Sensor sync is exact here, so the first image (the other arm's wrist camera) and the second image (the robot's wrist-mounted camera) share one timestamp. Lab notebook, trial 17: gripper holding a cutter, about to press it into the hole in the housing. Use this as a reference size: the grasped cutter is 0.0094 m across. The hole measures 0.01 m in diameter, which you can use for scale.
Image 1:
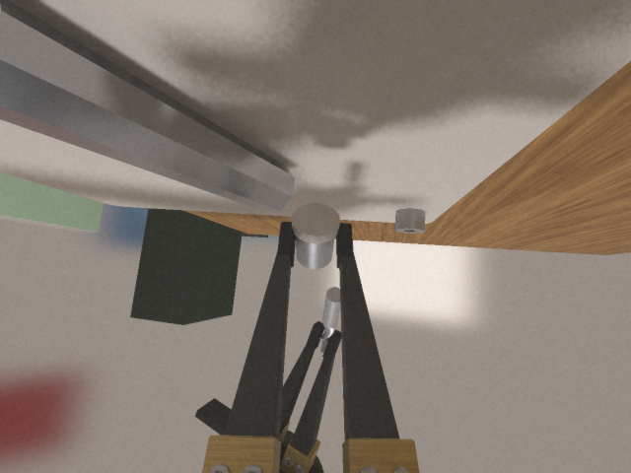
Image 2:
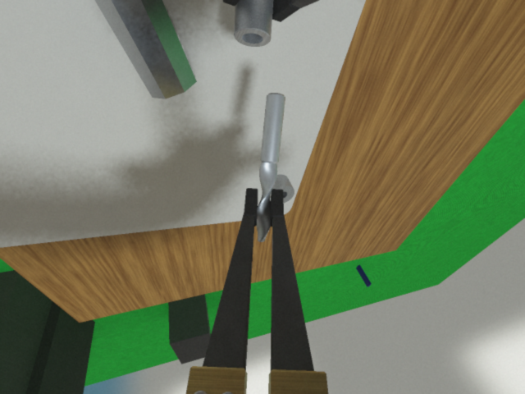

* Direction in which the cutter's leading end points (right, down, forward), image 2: [0.10, -0.98, -0.15]
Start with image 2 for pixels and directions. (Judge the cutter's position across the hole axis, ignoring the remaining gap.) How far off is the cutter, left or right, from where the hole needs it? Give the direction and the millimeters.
13.0 mm right
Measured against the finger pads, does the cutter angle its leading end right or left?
Right
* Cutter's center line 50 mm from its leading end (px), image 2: (265, 195)
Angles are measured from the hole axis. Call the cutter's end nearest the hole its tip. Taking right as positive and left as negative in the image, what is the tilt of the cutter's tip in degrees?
2°
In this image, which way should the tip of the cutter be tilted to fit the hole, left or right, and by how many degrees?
Left, 2 degrees
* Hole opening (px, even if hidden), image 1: (314, 255)
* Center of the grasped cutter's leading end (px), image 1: (335, 293)
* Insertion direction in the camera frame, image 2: [0.06, -0.99, -0.13]
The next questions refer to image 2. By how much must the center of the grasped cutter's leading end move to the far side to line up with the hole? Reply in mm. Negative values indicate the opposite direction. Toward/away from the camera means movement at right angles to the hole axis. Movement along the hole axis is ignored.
-0.1
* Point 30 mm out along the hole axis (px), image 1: (312, 289)
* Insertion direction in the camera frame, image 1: [0.03, -0.69, -0.73]
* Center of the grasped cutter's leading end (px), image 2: (276, 94)
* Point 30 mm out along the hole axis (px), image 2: (248, 104)
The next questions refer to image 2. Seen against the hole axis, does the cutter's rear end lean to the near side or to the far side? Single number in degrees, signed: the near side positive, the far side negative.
-1
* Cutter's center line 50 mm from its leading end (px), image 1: (327, 333)
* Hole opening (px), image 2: (252, 38)
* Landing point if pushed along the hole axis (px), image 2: (279, 40)
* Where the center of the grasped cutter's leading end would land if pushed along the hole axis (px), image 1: (339, 265)
